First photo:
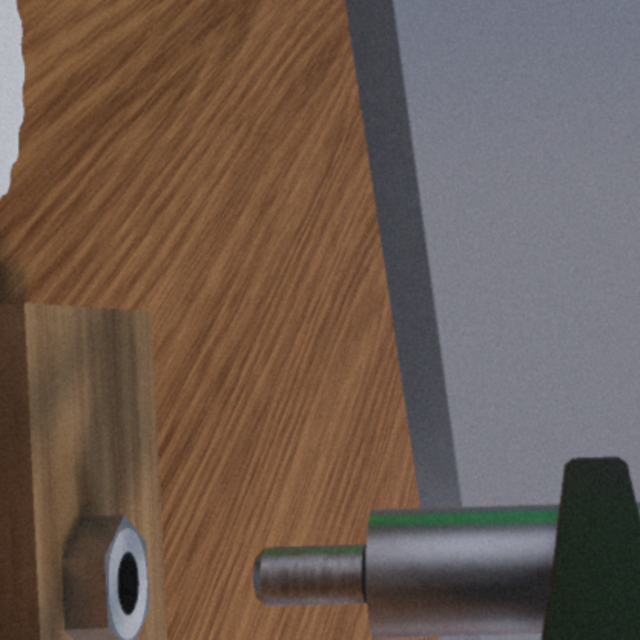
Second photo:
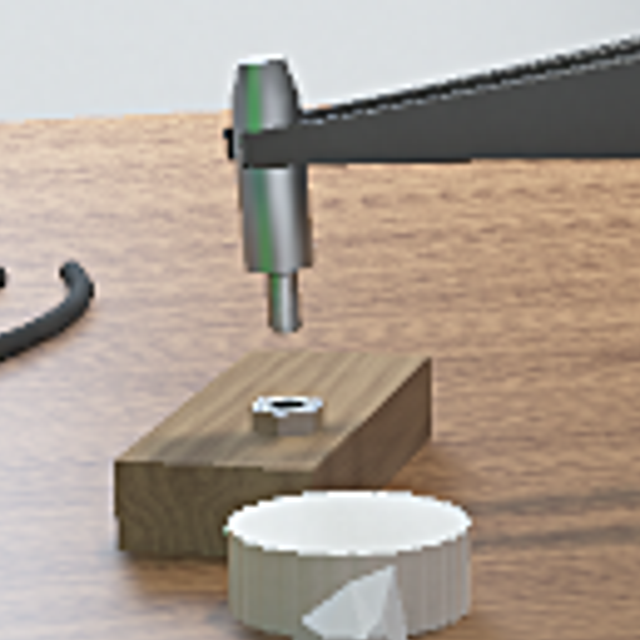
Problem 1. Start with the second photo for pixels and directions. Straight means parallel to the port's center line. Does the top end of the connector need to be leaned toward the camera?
Yes

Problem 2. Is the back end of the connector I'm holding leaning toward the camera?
No.

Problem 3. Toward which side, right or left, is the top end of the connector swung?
left

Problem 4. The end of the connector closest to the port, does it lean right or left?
It leans right.
